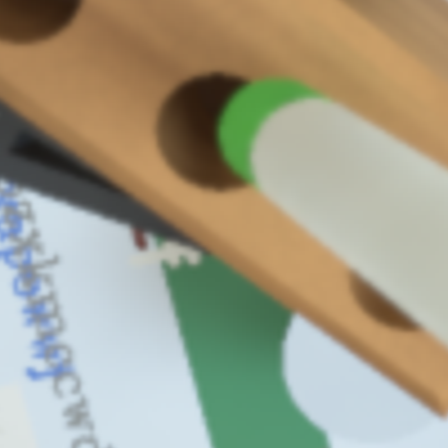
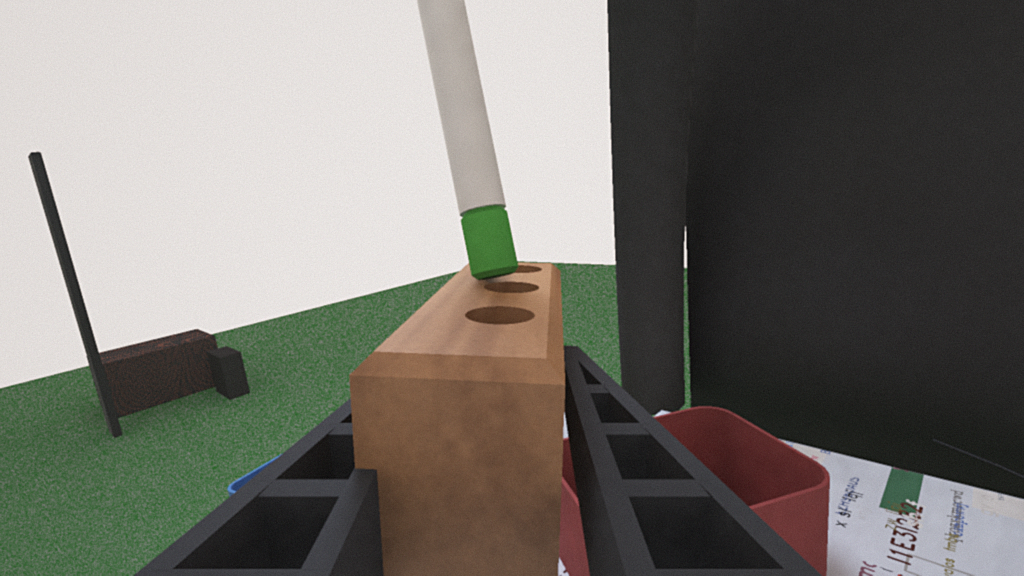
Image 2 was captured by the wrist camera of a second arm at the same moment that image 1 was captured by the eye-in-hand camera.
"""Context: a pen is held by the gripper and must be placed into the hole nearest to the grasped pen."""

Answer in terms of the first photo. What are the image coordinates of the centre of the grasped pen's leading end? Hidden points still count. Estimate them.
[274, 130]

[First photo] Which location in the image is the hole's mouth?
[219, 132]

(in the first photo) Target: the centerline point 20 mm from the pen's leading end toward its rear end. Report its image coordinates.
[335, 173]

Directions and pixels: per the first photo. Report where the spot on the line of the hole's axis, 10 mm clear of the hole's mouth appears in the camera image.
[201, 158]

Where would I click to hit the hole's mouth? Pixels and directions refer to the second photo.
[511, 287]

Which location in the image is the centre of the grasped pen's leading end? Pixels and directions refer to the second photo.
[496, 276]

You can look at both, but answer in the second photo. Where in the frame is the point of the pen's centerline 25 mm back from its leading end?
[470, 146]

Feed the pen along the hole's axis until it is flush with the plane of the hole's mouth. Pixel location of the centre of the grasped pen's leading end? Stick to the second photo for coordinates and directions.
[496, 283]

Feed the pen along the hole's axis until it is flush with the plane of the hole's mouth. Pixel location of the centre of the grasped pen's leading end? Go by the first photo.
[275, 126]

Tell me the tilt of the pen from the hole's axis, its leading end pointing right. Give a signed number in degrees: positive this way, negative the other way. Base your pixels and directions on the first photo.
-19

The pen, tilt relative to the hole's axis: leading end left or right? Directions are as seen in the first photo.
left

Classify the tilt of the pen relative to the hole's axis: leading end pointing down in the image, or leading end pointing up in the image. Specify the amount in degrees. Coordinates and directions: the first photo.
1° down

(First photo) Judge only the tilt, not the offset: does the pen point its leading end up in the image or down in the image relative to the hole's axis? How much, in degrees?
1° down

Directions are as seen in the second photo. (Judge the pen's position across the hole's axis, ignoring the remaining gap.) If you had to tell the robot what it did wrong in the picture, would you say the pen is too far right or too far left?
I'd say it's too far left.

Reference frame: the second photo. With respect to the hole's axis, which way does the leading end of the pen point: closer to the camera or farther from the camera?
closer
